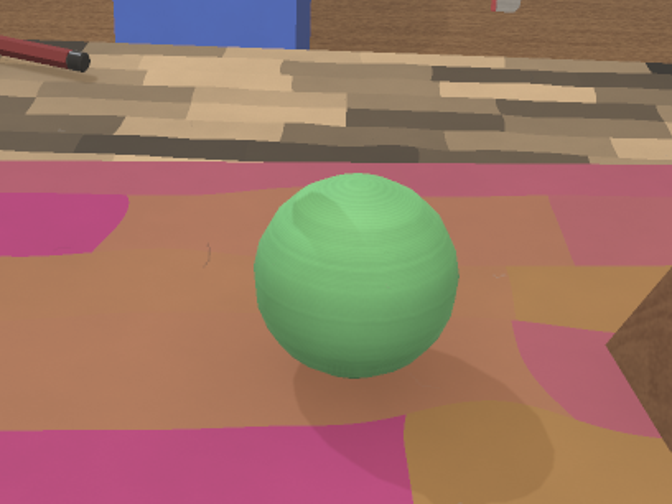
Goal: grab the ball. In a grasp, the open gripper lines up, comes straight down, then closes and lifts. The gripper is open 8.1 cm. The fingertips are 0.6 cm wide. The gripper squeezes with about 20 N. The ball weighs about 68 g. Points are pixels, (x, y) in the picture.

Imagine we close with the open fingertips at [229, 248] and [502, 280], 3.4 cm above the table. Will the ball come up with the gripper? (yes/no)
yes
